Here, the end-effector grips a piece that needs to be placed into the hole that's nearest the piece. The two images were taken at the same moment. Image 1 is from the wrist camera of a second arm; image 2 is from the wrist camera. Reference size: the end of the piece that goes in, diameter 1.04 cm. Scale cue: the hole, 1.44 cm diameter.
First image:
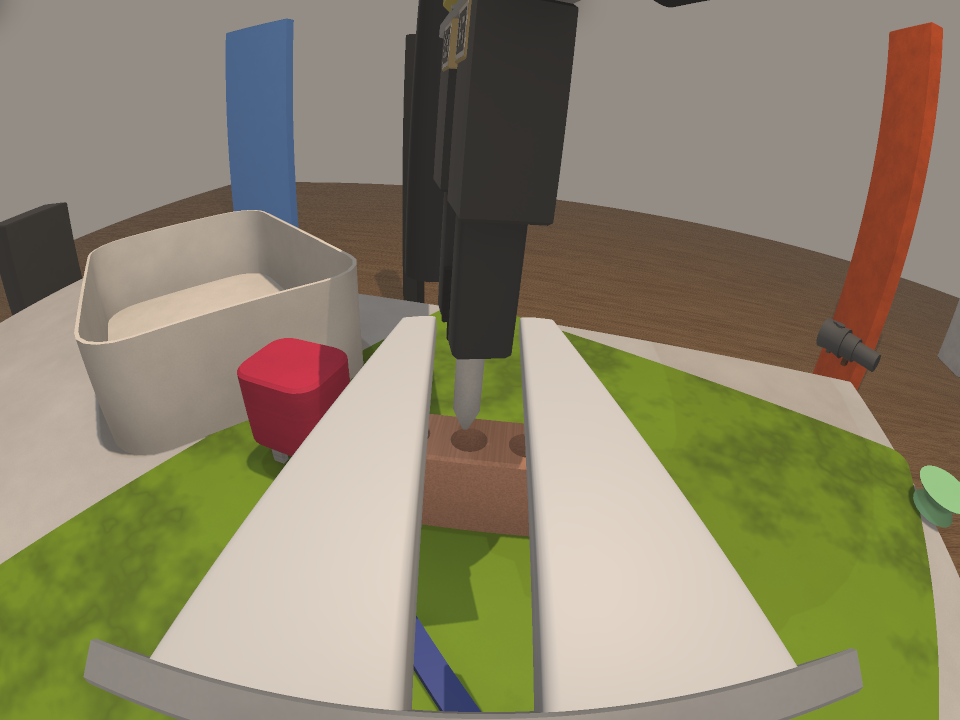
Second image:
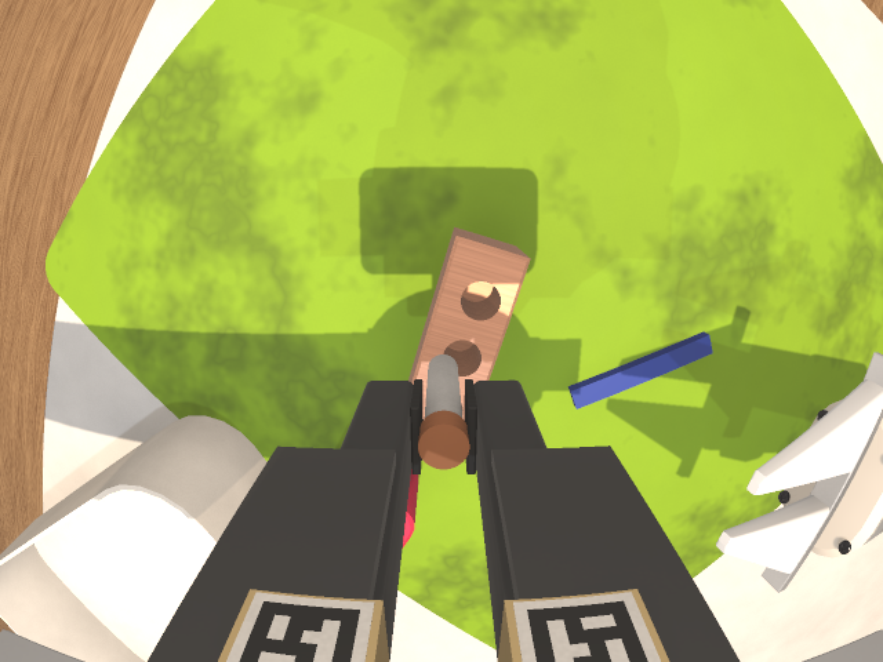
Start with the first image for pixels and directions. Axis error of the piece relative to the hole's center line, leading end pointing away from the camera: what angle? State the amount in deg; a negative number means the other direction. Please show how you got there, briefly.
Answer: If it were straight, the piece would be seen about 52° from end-on
It's seen about 52° from end-on
Its back end leans 52 - 52 = 0°
Answer: 0
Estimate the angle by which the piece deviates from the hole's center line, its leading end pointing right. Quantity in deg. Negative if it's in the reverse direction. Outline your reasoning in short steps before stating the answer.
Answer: Leading end at (465, 427)
30 mm back along its center line: (470, 363)
If it were straight, that would be at (467, 362)
The difference has a component of 2.5 px right
At about 2.75 px/mm, that's 2.5 / 2.75 = 0.9 mm
Its back end leans asin(0.9 / 30) = 2° that way, so its leading end points left
Answer: -2
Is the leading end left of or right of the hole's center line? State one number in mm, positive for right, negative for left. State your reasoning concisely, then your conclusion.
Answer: Leading end at (465, 427), hole at (469, 439)
Gap along the axis ≈ 0.5 mm
Pushed straight in, it lands at (465, 428)
Its miss has a component of 4.6 px left
Scale that way ≈ 2.55 px/mm
Offset = 4.6 / 2.55 = 1.8 mm
Answer: -1.8
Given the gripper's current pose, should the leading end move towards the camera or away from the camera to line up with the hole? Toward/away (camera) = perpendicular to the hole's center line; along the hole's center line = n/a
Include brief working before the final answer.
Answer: The first image: leading end at (465, 427), hole at (469, 439)
The second image: leading end at (442, 360), hole at (462, 358)
Let g be the gap along the axis, d the offset away from the first image's camera, and s the offset to the right in the first image
s ≈ -1.8 mm
In the first image it looks 4.7 mm out along the axis: 0.77 g + 0.64 d = 4.7
In the second image it looks -7.1 mm across the axis (right is positive): -0.96 d + 0.28 s = -7.1
Solving: g = 0.4 mm, d = 6.9 mm
Answer: towards
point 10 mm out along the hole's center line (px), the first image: (470, 419)
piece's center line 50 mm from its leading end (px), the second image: (443, 417)
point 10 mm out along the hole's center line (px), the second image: (463, 368)
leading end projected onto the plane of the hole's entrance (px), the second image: (442, 359)
